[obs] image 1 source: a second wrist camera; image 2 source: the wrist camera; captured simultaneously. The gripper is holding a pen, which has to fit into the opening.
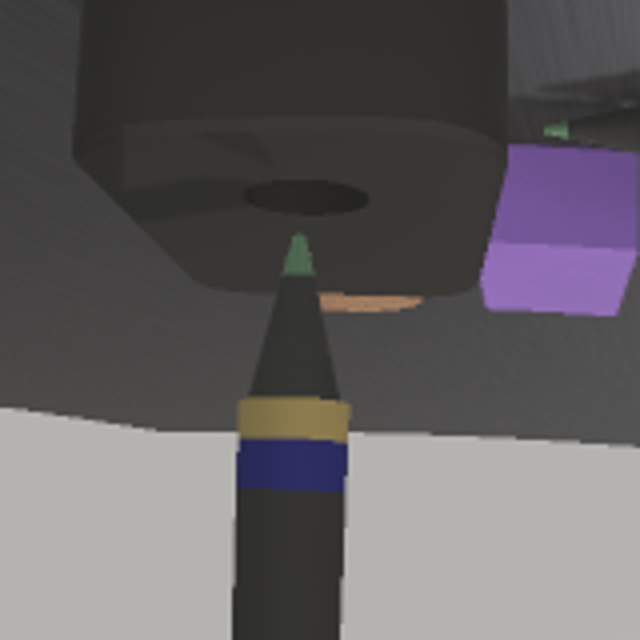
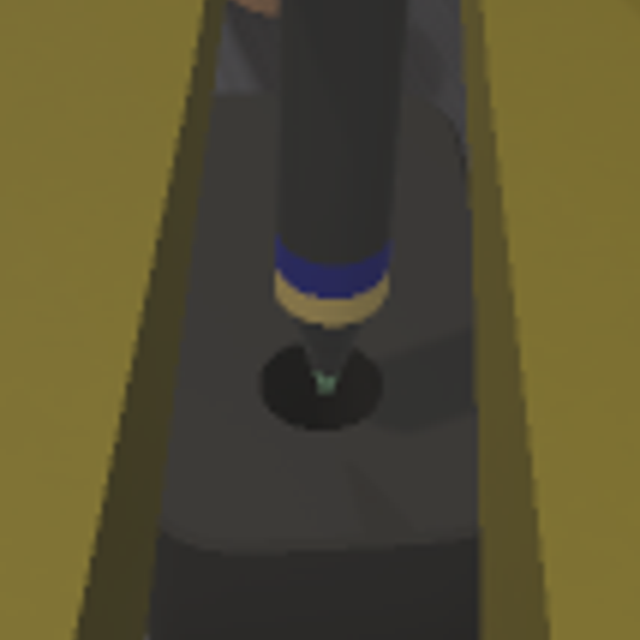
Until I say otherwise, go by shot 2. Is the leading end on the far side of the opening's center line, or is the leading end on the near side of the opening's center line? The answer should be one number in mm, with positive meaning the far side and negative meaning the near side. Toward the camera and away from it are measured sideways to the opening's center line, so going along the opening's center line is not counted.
-4.7

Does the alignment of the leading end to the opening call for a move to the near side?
No
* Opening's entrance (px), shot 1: [305, 198]
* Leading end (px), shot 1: [299, 235]
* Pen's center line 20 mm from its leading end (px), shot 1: [292, 442]
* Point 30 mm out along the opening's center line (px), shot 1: [296, 494]
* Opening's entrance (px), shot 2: [321, 384]
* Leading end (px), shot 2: [326, 388]
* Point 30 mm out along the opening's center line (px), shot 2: [329, 186]
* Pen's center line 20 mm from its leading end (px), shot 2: [332, 257]
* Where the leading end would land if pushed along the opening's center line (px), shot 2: [324, 419]
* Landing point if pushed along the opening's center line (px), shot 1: [301, 183]
